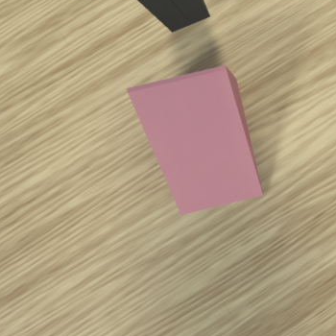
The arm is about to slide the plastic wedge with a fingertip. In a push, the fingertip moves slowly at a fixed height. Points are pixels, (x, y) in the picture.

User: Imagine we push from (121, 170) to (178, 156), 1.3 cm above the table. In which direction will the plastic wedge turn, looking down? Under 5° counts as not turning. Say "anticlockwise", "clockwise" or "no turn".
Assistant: anticlockwise
